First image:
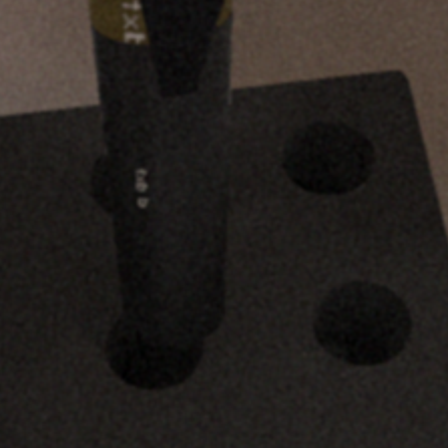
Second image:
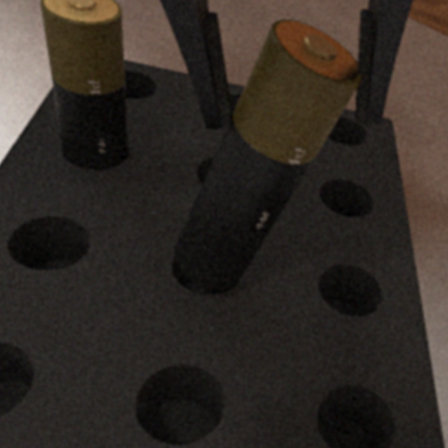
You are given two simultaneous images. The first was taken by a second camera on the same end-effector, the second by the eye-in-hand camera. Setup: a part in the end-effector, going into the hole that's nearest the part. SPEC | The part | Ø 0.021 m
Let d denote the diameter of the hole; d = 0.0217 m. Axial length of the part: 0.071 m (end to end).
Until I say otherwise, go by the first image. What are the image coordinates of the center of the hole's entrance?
(154,346)

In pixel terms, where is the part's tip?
(174,314)

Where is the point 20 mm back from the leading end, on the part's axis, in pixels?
(169,213)

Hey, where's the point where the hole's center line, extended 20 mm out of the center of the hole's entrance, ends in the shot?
(151,273)

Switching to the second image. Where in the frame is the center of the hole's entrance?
(208,267)

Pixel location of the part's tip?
(210,260)

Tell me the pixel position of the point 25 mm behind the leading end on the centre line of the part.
(240,201)

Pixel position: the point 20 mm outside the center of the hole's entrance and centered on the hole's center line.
(213,220)

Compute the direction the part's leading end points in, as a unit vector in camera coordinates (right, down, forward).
[-0.47, 0.60, 0.65]

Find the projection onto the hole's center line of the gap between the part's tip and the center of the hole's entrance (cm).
0.83 cm

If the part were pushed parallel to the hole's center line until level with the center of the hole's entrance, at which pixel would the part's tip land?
(207,278)

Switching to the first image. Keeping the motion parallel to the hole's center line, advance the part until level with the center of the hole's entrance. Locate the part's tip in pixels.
(174,342)

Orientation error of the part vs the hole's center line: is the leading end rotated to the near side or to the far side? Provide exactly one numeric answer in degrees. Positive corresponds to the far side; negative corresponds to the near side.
-14

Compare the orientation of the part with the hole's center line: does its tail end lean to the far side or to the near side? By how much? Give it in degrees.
Far side, 14 degrees

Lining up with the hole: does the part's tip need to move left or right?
Left

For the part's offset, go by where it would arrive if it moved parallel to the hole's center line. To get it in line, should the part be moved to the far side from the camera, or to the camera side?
To the camera side, 0.9 mm.

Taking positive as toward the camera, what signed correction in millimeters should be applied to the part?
+0.9 mm
